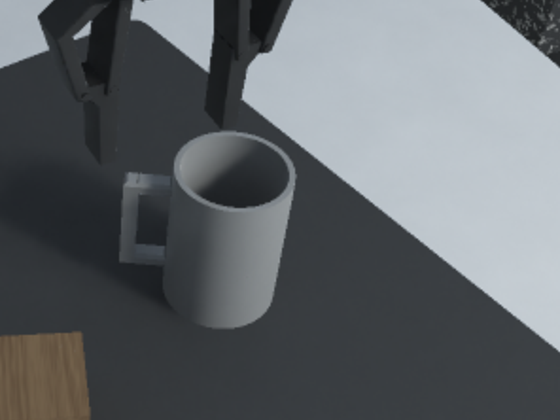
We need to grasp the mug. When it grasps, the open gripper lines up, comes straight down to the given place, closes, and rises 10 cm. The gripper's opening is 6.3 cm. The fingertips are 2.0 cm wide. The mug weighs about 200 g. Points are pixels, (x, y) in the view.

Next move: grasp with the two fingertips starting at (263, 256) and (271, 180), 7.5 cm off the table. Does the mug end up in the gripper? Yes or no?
No
